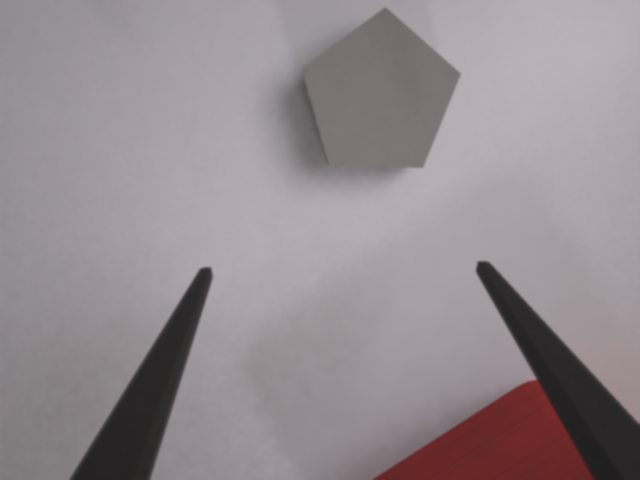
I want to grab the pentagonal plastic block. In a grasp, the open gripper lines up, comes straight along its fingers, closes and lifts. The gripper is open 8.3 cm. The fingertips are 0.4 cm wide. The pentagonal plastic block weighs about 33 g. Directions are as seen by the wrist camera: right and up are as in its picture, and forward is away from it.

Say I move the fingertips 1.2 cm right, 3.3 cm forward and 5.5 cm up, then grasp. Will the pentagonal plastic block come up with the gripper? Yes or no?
Yes

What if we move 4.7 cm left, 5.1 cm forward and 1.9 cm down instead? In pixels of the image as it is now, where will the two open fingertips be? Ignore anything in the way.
(136, 306) and (325, 301)

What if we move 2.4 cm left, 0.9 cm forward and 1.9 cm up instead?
(148, 212) and (395, 207)

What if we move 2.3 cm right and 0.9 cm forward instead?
(288, 269) and (534, 264)

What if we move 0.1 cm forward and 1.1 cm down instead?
(213, 305) and (475, 299)

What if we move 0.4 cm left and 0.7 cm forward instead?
(204, 269) and (454, 264)

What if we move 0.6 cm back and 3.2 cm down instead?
(207, 380) and (483, 373)
